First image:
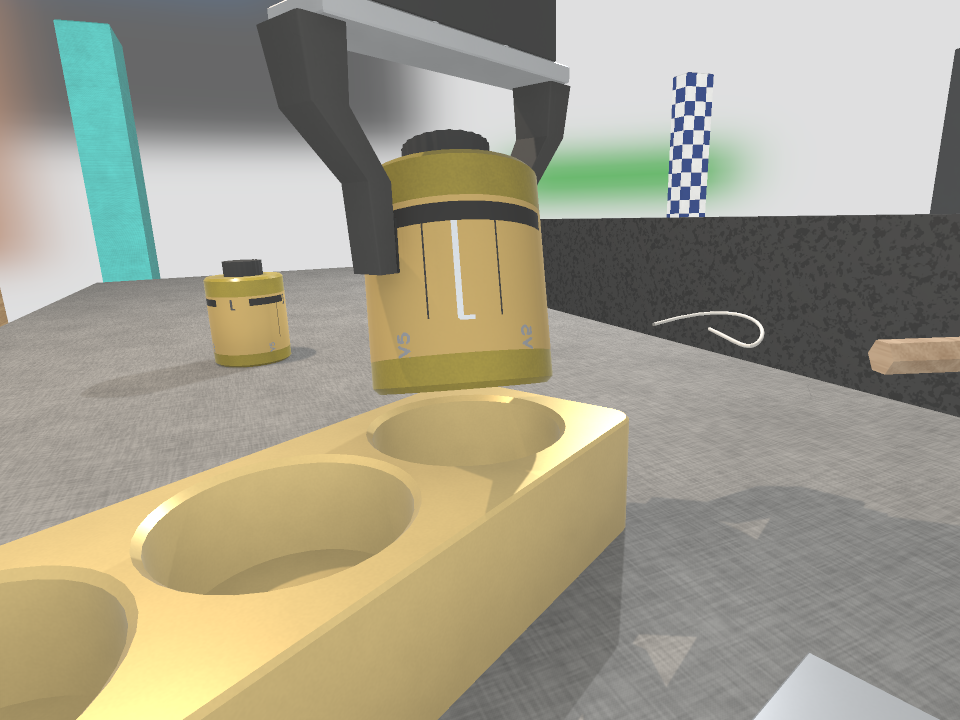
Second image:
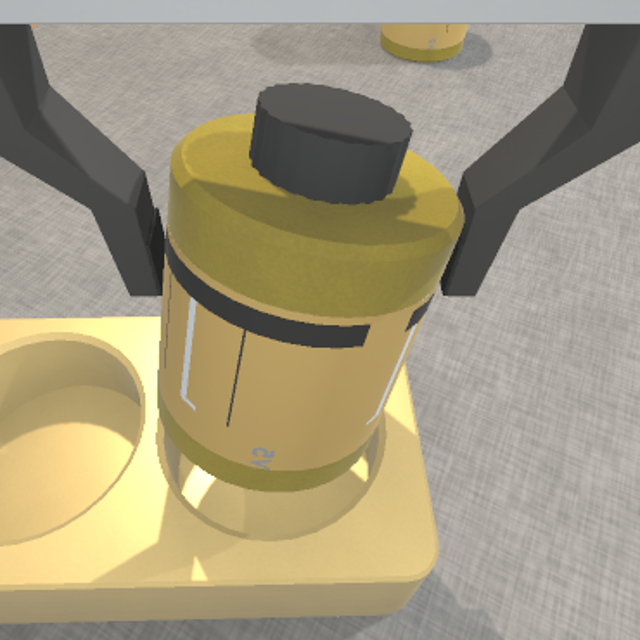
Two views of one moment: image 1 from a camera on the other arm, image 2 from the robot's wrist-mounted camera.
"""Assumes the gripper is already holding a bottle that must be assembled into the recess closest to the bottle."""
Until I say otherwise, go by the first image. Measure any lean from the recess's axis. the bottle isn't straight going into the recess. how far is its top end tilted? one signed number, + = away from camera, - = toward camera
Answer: +16.0°
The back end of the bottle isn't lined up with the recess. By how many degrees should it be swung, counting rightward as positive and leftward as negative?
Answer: +2.2°
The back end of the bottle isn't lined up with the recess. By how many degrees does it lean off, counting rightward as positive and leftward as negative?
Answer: -2.2°
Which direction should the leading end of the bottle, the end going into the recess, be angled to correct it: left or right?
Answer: left
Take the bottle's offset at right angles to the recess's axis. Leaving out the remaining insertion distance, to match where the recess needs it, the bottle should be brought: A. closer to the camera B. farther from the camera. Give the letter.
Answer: B
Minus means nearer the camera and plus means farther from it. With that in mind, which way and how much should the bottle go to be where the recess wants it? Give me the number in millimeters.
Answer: +1 mm
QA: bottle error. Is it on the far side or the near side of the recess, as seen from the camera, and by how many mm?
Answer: Near side, 1 mm
